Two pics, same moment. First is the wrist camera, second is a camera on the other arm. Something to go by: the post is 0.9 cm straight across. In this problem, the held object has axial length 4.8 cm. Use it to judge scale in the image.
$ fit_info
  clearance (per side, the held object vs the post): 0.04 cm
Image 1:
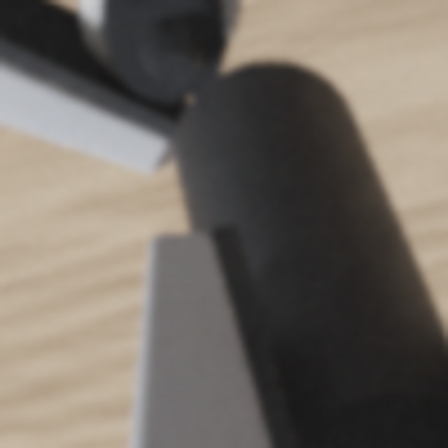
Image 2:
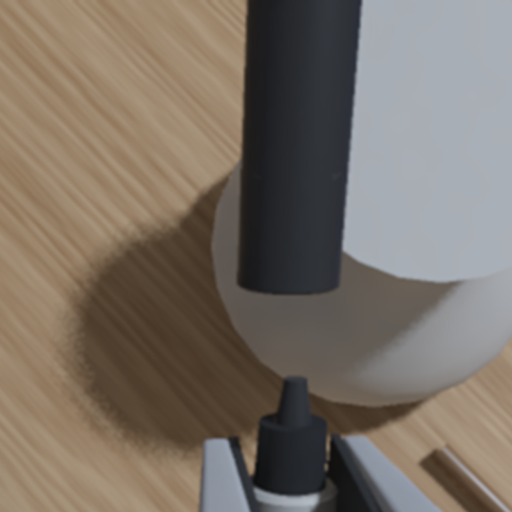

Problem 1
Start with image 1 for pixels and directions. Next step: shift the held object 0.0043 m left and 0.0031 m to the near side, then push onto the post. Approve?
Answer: Yes. It's already straight, so go ahead.
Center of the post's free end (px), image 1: x=176, y=72
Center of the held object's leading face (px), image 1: x=265, y=146
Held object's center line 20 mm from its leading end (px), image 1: x=306, y=272
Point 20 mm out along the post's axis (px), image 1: x=204, y=182
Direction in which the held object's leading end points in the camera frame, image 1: [-0.02, -0.47, 0.88]
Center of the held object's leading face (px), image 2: x=287, y=286
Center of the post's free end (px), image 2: x=295, y=378
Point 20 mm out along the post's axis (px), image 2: x=307, y=198
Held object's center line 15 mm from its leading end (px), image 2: x=295, y=149
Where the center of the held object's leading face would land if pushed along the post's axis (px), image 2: x=283, y=367
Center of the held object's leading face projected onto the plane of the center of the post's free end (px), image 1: x=249, y=95
